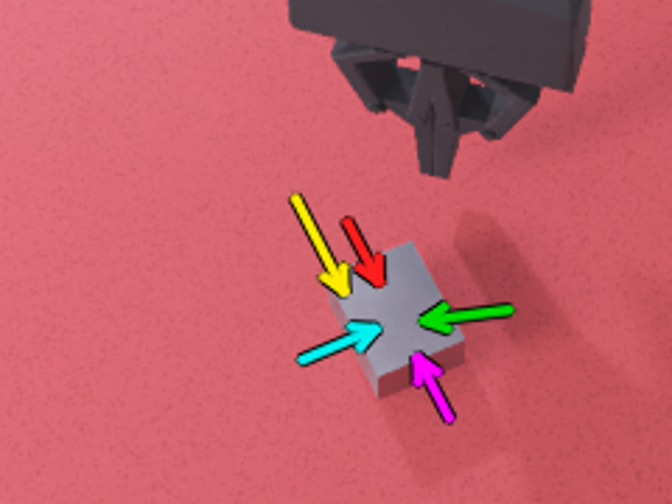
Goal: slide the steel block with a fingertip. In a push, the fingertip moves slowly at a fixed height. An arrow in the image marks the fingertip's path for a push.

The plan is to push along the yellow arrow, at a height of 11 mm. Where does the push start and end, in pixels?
From [295, 198] to [343, 291]

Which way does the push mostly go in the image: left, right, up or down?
down

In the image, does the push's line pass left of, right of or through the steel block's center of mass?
Left of it

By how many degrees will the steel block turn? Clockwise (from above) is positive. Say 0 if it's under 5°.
-16
